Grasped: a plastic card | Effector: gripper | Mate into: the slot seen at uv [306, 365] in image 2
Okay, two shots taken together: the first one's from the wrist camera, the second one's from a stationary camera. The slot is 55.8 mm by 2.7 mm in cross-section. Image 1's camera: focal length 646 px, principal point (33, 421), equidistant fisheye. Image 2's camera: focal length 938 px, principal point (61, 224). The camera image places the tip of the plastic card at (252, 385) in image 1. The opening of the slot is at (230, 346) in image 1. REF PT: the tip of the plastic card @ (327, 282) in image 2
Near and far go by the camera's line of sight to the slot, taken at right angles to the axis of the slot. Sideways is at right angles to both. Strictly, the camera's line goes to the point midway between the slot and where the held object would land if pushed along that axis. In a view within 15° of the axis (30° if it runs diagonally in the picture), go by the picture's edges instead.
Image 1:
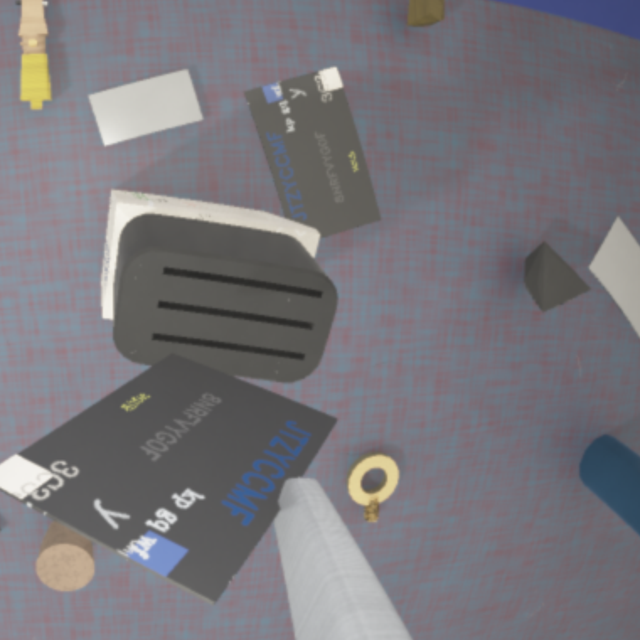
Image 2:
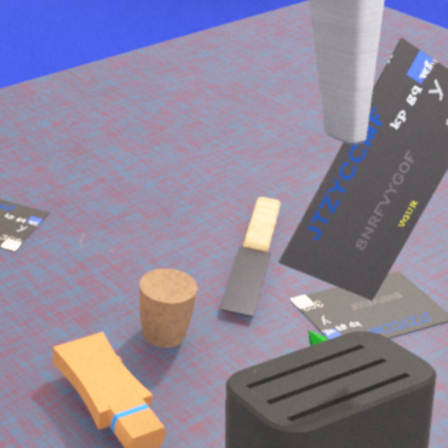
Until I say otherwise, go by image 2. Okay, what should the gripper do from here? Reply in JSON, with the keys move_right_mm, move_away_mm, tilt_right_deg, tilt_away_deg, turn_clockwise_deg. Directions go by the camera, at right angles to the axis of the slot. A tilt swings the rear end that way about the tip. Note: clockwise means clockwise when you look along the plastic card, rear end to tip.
{"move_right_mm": -5.9, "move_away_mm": 4.9, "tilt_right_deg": -25, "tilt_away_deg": -21, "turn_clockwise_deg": 1}
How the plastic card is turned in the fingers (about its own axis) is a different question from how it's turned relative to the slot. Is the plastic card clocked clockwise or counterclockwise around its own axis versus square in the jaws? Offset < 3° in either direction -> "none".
none
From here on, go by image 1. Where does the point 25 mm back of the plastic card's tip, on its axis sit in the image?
(219, 417)
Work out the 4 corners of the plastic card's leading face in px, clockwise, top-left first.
(176, 354), (333, 416), (332, 419), (176, 356)
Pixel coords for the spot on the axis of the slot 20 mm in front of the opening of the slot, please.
(240, 375)
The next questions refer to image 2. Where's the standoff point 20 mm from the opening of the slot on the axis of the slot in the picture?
(308, 320)
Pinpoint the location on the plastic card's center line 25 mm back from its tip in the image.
(360, 221)
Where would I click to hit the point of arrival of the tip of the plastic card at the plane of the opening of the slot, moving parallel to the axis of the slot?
(322, 374)
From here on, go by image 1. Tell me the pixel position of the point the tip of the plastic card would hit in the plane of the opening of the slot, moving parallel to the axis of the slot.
(231, 326)
